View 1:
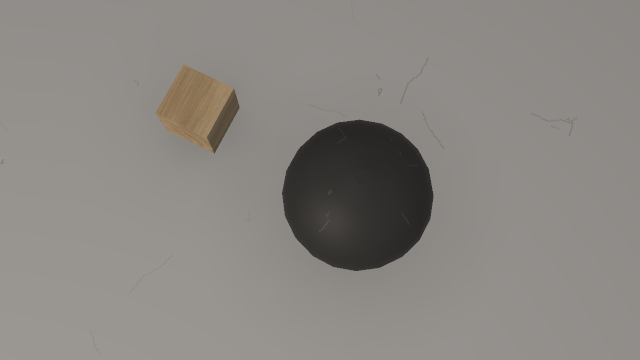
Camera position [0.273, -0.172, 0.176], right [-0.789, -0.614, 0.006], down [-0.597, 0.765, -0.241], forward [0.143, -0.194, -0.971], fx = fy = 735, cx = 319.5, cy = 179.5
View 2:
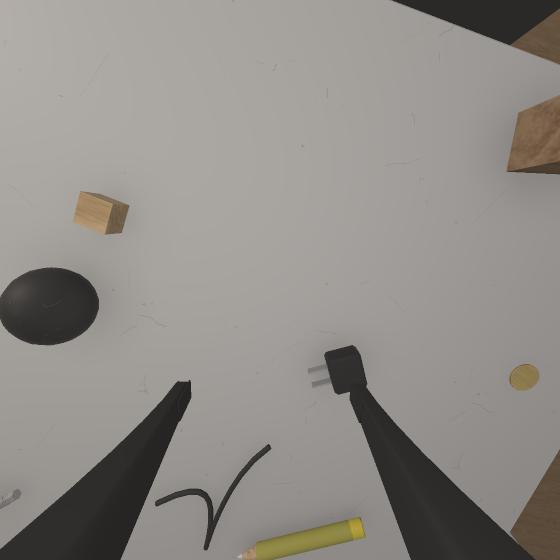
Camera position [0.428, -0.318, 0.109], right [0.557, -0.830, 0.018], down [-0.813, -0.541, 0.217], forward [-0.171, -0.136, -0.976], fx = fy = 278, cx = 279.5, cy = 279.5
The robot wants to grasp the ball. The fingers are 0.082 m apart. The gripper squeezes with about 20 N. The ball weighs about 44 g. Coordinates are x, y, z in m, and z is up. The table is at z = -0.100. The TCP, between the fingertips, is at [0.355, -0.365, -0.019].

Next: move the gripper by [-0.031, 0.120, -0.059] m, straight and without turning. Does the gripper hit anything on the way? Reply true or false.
true

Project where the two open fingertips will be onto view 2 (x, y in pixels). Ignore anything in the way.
[40, 284] and [162, 287]

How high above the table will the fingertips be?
0.022 m

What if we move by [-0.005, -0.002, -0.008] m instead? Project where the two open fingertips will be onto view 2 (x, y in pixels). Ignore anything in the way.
[193, 388] and [342, 390]

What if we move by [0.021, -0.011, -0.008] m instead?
[234, 360] and [386, 363]
